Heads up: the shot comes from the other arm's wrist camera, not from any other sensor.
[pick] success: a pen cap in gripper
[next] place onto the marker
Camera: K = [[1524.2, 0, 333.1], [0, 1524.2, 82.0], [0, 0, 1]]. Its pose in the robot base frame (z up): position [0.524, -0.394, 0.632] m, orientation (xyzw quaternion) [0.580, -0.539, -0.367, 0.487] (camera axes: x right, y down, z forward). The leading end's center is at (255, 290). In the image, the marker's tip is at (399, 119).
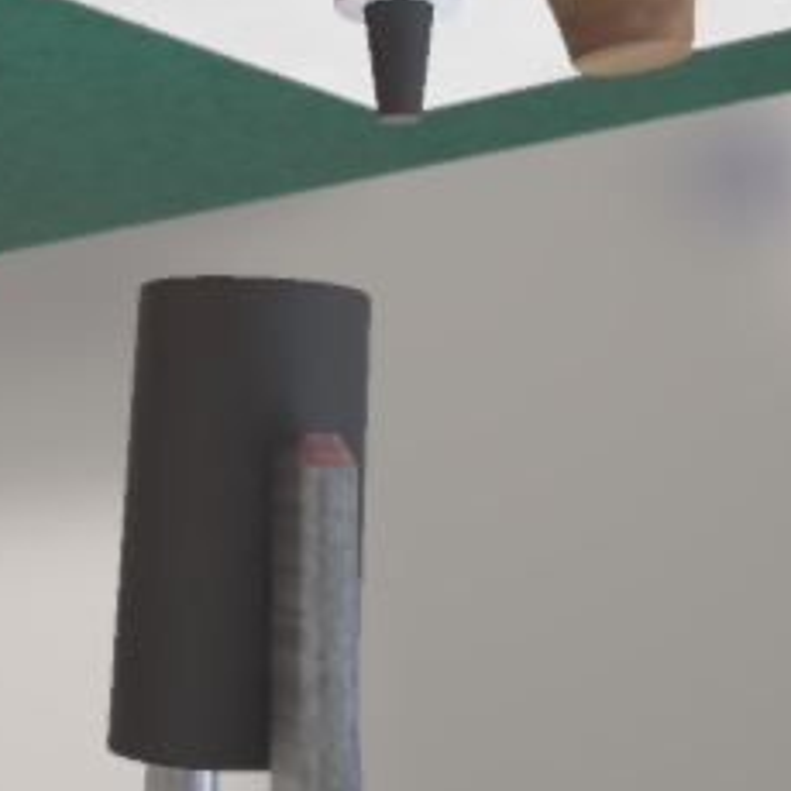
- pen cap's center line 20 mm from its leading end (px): (241, 571)
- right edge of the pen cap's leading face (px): (371, 295)
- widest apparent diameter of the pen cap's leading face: 231 px
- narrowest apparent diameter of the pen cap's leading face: 27 px
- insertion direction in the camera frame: [0.00, -0.97, 0.26]
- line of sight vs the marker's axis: 76.5°
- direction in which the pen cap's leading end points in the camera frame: [0.04, -0.97, 0.25]
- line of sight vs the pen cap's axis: 83.3°
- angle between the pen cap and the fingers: 2.3°
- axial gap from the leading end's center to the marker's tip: 15.5 mm
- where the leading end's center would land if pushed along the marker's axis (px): (258, 89)
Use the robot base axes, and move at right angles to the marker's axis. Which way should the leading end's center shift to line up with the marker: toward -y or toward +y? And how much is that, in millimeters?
12.6 mm -y
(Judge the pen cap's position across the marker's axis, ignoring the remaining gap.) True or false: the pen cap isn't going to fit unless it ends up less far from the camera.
False
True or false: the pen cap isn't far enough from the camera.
True
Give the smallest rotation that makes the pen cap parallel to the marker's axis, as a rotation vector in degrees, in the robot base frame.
[2, 1, 0]
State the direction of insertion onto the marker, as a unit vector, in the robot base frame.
[0.01, -0.10, -1.00]
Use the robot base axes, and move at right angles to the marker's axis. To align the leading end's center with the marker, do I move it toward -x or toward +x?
-x
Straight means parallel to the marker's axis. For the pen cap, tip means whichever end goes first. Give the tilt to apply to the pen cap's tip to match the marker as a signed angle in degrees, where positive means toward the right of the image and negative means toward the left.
-2.3°
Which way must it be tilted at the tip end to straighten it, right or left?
left
